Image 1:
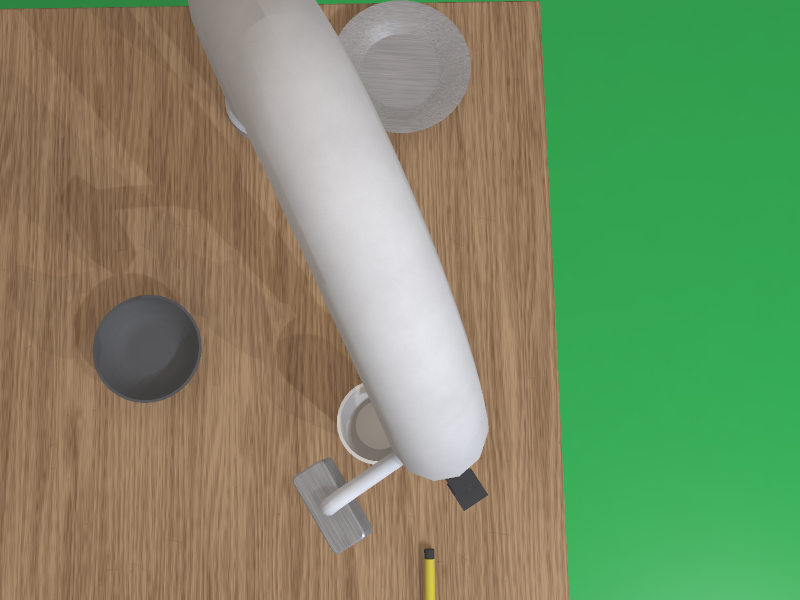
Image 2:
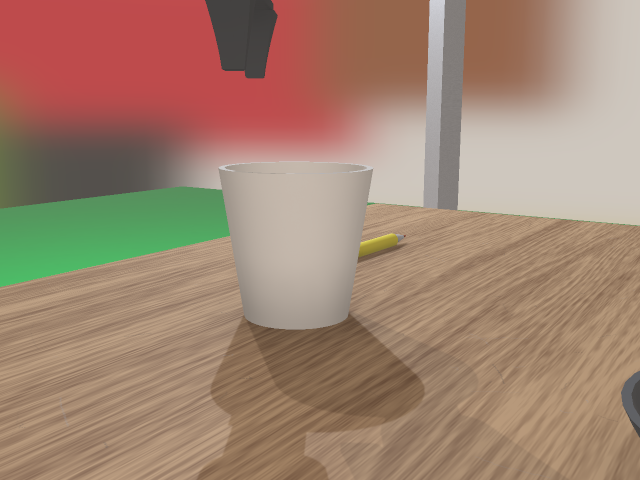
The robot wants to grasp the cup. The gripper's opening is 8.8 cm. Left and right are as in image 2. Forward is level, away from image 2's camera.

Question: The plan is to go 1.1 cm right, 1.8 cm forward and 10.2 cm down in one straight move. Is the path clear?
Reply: No
